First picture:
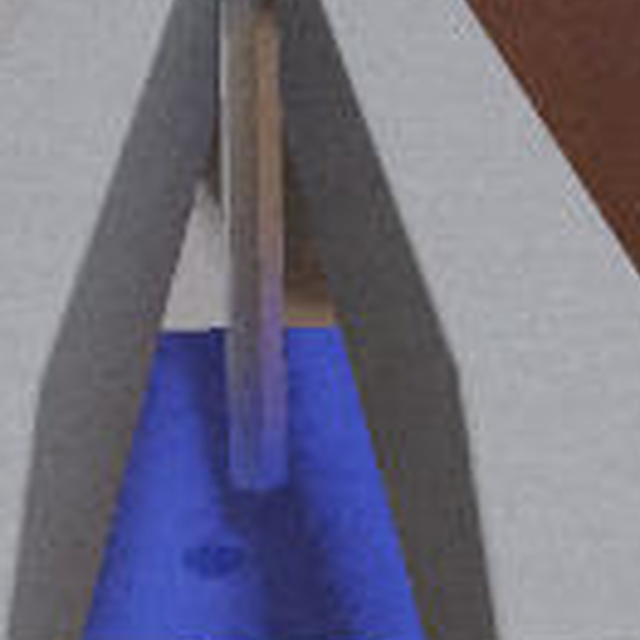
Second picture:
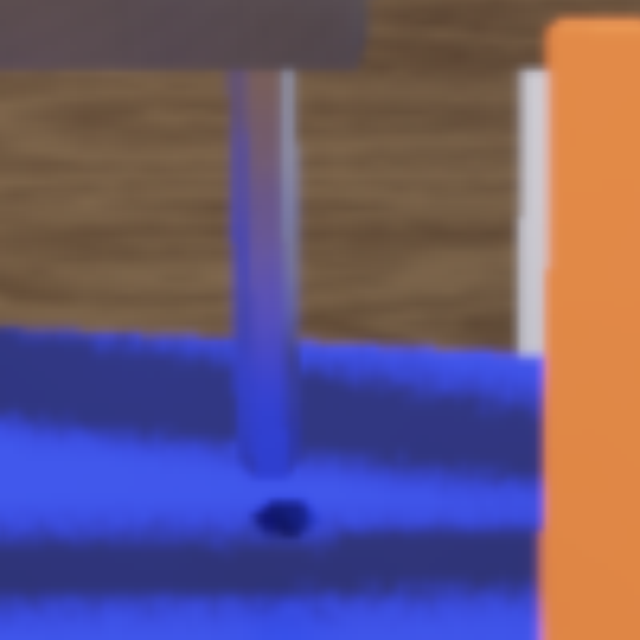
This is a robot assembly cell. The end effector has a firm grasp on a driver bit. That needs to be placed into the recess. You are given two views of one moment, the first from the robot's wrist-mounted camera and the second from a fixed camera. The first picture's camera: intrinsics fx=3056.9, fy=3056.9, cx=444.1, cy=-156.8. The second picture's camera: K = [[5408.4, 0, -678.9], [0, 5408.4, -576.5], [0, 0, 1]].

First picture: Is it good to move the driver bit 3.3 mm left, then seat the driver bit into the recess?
Not yet. Tilt the driver bit's tail end 3° closer to the camera, pivoting on its leading end. Roll it 12° clockwise, as seen from its tail end. Then make that move, and guide it straight in.
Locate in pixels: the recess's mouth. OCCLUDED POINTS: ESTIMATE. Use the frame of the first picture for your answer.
x=212, y=559
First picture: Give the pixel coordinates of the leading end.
x=258, y=480
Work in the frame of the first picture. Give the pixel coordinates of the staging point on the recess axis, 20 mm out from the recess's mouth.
x=208, y=305
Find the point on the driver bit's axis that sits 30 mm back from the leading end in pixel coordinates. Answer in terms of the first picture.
x=250, y=76
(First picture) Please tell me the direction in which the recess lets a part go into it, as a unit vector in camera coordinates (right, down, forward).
[-0.01, 0.94, 0.33]
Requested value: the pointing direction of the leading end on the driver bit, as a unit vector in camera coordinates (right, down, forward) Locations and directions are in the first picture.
[0.00, 0.96, 0.29]
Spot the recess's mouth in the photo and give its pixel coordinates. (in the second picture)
x=285, y=517
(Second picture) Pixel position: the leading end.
x=268, y=466
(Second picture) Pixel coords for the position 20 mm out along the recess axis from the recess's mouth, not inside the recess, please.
x=265, y=262
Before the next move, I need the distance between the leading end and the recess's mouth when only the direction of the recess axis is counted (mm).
6.4 mm
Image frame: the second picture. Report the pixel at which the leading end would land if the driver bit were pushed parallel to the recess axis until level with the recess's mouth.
x=275, y=547
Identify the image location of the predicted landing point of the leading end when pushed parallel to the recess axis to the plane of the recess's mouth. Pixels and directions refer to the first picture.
x=258, y=560
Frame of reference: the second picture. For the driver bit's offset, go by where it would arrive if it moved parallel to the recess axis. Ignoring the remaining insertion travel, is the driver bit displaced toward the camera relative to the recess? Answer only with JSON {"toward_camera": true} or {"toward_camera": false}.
{"toward_camera": true}
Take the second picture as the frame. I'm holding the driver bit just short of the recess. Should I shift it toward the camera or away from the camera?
I should shift it away from the camera.
